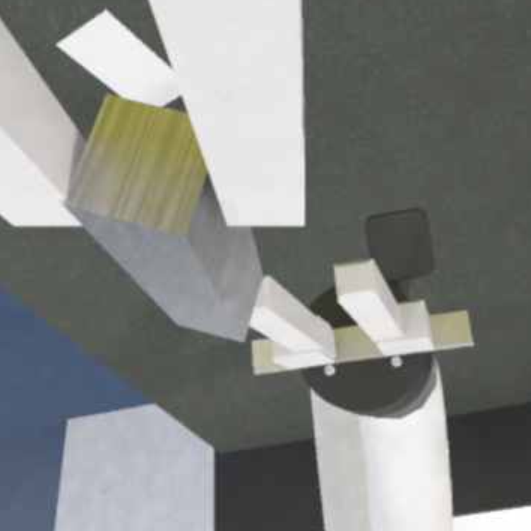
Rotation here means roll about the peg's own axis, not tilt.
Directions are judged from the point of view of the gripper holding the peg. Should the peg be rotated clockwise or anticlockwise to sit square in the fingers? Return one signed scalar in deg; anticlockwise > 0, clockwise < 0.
+15
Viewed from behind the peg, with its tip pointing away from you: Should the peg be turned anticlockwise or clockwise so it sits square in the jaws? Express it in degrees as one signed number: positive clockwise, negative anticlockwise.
-15
